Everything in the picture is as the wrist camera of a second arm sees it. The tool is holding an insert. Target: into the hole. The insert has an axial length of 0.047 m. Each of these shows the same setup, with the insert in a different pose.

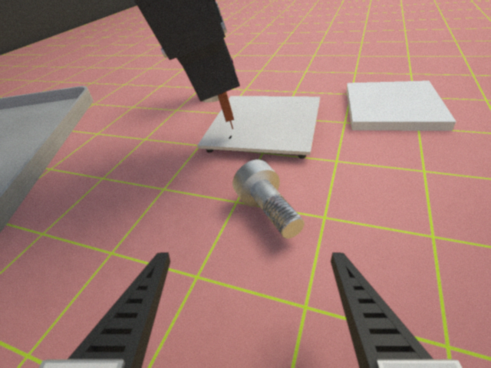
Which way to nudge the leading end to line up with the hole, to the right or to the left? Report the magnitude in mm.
left, 2.5 mm
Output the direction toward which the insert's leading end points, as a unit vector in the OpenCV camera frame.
[0.23, 0.77, 0.60]

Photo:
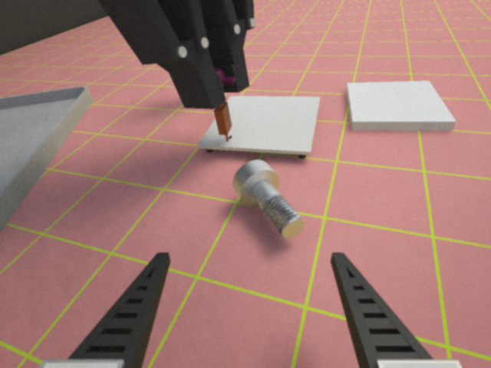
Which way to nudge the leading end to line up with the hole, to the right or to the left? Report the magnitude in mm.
right, 2.0 mm
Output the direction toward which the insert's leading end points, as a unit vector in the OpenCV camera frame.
[0.13, 0.76, 0.64]

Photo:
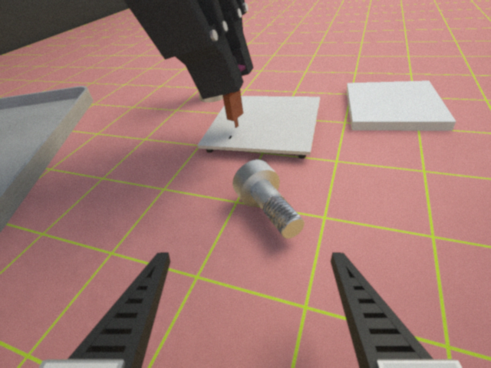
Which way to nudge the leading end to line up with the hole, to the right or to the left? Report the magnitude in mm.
left, 5.6 mm
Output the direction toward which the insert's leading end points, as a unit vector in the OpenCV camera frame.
[0.11, 0.76, 0.65]

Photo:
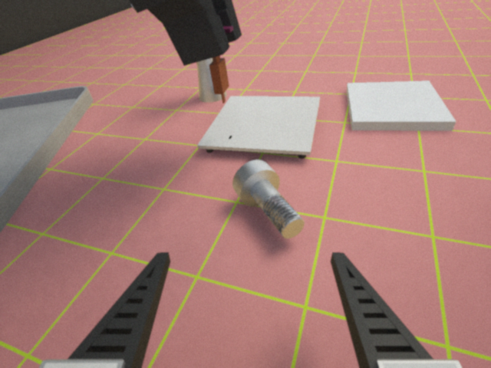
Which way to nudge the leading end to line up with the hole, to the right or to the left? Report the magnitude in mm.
0.0 mm
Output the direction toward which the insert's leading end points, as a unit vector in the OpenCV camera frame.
[0.11, 0.76, 0.64]

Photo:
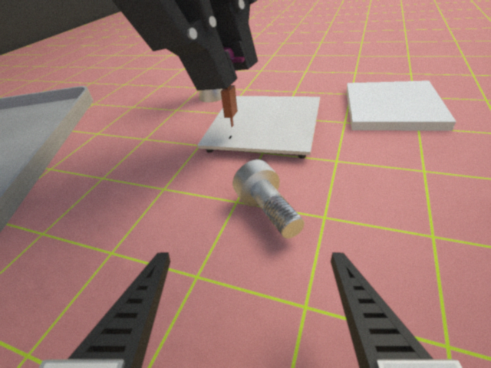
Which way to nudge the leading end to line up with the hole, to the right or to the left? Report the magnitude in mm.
left, 2.6 mm
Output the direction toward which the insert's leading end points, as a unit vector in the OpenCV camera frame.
[0.08, 0.82, 0.56]

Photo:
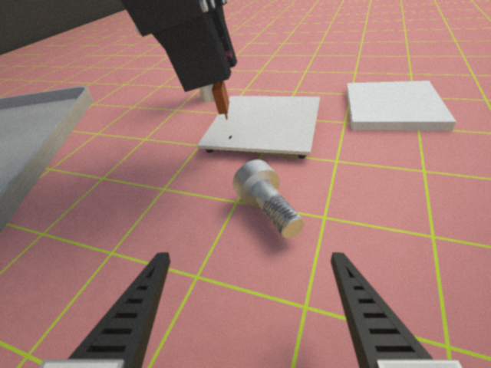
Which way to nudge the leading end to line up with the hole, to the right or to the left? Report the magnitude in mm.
0.0 mm
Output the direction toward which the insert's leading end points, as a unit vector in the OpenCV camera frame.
[0.15, 0.62, 0.77]
